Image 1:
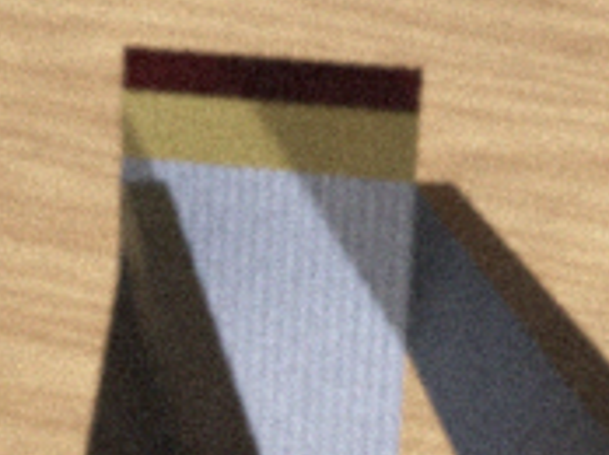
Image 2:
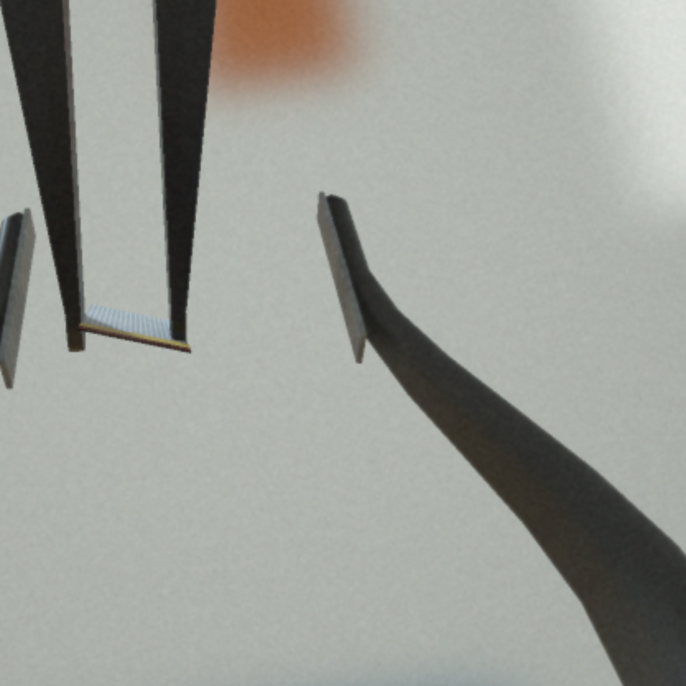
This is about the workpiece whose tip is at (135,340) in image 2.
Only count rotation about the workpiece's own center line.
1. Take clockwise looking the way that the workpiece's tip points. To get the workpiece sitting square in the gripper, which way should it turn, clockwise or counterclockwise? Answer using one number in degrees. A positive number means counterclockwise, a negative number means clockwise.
-16
